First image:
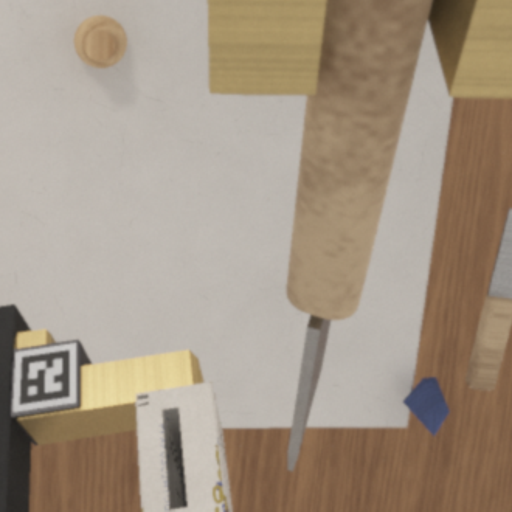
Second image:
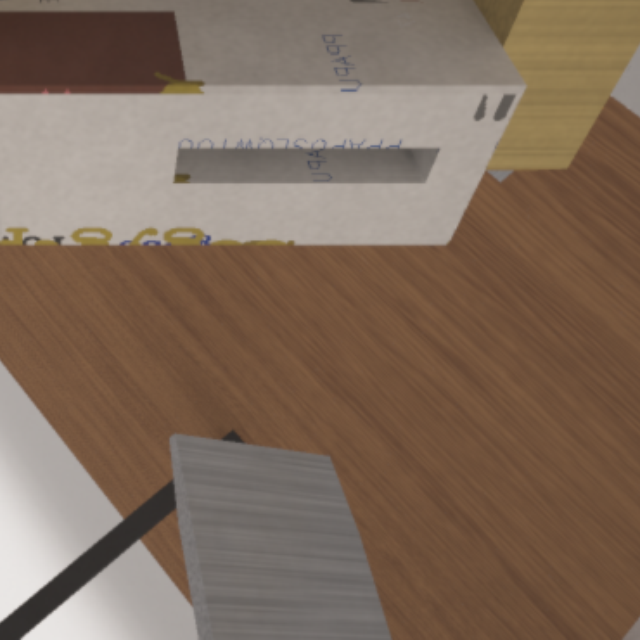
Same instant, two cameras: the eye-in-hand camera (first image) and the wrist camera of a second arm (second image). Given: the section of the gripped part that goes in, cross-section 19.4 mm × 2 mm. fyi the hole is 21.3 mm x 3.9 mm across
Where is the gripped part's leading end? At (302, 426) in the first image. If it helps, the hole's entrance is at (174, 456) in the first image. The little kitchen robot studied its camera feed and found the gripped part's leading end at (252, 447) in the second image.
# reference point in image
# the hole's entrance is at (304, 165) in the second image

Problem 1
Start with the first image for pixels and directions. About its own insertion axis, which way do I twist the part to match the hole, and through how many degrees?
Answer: Counterclockwise, through 26 degrees.
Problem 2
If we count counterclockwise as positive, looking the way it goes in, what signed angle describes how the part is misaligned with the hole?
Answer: -26°
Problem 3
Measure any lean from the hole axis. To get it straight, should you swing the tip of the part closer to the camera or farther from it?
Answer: farther
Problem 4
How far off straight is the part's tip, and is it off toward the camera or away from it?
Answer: 5°, toward the camera
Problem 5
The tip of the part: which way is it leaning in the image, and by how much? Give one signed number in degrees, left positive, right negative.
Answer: 5°
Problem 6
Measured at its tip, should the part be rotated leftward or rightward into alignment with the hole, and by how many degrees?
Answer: Rightward, 5°
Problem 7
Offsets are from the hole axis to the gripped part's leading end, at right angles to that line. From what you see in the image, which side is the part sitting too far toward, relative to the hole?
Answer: The right
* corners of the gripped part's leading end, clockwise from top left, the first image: (311, 385), (315, 387), (292, 471), (287, 469)
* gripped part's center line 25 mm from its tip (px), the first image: (312, 369)
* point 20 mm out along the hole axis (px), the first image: (162, 425)
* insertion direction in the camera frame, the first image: [0.06, 0.63, 0.78]
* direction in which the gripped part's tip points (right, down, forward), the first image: [-0.01, 0.70, 0.72]
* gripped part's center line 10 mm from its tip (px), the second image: (277, 550)
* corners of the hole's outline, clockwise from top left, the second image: (177, 148), (440, 148), (425, 183), (173, 183)
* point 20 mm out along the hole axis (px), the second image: (364, 369)
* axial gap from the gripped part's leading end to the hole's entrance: 10 mm
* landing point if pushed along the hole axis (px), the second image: (237, 359)
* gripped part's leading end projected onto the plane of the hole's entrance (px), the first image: (301, 442)
